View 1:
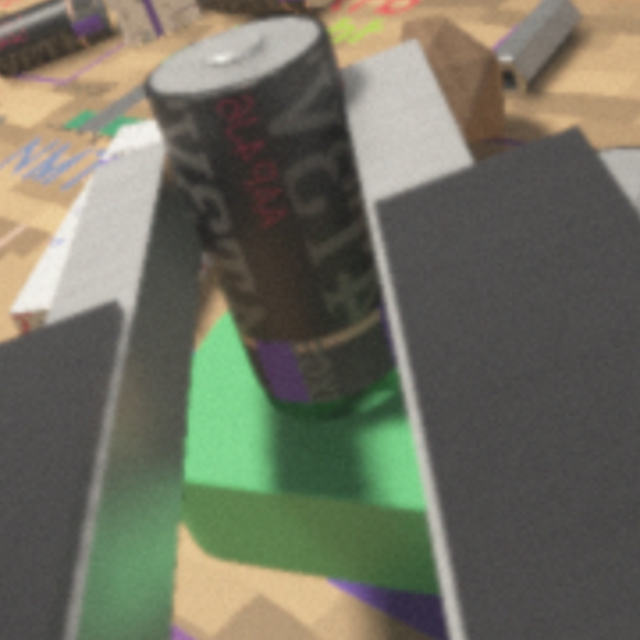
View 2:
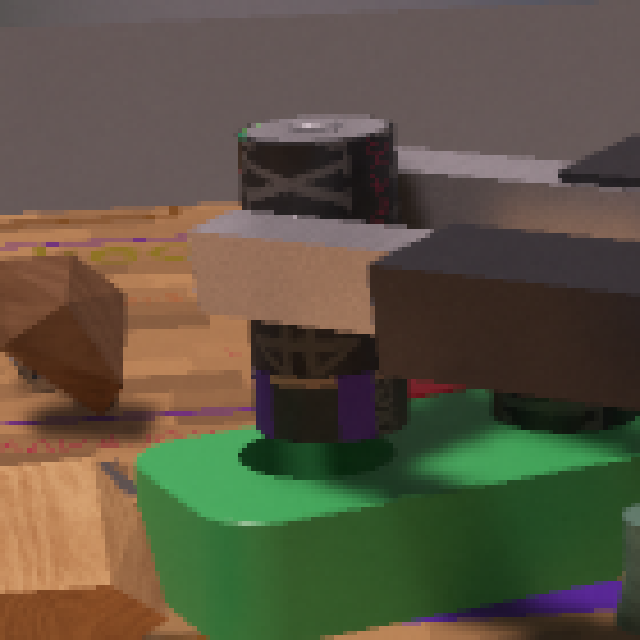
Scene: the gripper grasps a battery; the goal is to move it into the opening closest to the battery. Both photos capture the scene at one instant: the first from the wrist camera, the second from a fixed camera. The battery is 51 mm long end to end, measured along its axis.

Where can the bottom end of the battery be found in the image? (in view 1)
(333, 348)
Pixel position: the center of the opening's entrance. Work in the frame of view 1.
(340, 361)
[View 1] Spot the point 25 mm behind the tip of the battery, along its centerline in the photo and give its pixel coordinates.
(287, 212)
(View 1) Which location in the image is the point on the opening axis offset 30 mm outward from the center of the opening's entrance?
(280, 210)
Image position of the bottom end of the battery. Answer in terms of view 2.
(333, 425)
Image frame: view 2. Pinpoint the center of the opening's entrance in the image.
(317, 453)
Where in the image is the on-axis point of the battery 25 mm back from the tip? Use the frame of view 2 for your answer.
(324, 278)
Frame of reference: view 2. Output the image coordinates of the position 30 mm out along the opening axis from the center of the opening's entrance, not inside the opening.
(310, 281)
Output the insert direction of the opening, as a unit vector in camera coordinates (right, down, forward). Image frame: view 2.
[0.02, 0.92, 0.38]
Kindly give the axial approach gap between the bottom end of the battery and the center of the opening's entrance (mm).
5.6
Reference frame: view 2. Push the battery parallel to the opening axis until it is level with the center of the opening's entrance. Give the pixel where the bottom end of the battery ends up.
(334, 457)
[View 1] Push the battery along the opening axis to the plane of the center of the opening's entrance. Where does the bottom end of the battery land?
(343, 374)
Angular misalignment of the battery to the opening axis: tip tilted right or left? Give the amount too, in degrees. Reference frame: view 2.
1 degree right
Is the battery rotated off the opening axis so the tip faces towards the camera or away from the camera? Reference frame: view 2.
towards
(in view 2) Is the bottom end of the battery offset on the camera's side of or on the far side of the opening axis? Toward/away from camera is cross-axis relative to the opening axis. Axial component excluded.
camera's side
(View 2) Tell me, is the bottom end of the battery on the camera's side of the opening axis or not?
yes
